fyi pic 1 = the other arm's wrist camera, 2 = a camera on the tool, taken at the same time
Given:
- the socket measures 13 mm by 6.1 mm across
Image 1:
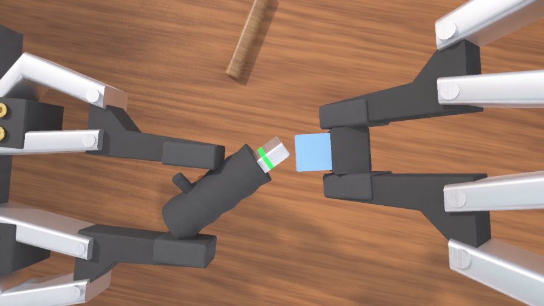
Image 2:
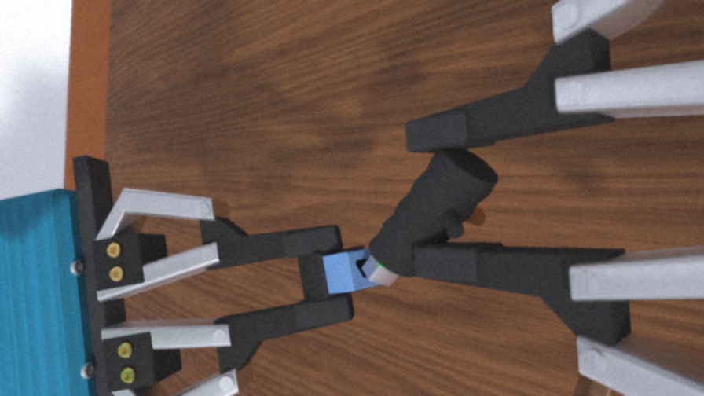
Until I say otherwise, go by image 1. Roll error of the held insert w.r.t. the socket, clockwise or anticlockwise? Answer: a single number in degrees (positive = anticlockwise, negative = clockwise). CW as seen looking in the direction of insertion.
-31

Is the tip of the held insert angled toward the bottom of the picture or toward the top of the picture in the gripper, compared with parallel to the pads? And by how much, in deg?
Up, 42°

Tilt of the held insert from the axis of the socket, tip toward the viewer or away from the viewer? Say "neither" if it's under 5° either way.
neither

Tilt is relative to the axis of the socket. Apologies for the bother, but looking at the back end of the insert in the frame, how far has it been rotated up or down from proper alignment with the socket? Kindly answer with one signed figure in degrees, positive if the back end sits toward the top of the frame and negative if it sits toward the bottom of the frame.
-33°

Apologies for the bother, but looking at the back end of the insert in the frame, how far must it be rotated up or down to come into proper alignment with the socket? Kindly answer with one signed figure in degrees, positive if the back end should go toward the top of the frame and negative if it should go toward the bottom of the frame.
+33°

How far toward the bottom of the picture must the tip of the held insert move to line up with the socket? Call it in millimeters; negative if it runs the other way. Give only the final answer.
+3.6

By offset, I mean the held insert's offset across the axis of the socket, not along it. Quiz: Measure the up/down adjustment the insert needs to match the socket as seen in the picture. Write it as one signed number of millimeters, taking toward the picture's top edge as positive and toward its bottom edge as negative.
-3.6 mm

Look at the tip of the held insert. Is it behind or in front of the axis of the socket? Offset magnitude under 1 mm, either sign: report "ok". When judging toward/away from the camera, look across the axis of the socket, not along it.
In front

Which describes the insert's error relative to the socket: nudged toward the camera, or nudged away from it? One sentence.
It's nudged toward the camera.
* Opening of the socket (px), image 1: (296, 153)
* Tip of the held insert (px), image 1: (282, 143)
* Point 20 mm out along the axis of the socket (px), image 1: (240, 156)
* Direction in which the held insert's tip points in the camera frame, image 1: [0.81, -0.59, -0.06]
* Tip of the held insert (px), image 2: (378, 278)
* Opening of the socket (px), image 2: (371, 267)
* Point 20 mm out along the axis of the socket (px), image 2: (419, 259)
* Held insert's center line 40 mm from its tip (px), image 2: (454, 184)
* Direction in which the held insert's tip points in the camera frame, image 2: [-0.46, 0.71, 0.53]
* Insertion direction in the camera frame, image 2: [-0.68, 0.21, 0.71]
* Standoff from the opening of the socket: 4.5 mm
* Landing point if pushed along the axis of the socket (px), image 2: (368, 279)
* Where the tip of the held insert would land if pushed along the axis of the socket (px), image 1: (295, 143)
